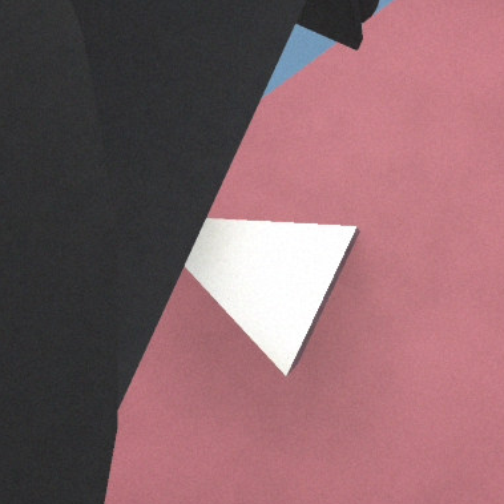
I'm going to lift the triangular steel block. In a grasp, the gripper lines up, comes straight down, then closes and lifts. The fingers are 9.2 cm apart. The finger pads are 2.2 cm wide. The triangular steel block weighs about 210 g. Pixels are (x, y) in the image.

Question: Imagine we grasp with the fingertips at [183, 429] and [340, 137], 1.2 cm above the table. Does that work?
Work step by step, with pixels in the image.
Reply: Way in: clear.
The fingers overlap it by 1.1 cm from their tips.
Width at the pads: 3.6 cm
Once gripped, the pads press on it about 20° from head-on.
Weight: about 210 g
Center of mass: [267, 271], 0.1 cm horizontally from the middle of where it's gripped
The pads can hold that.
Answer: Yes.
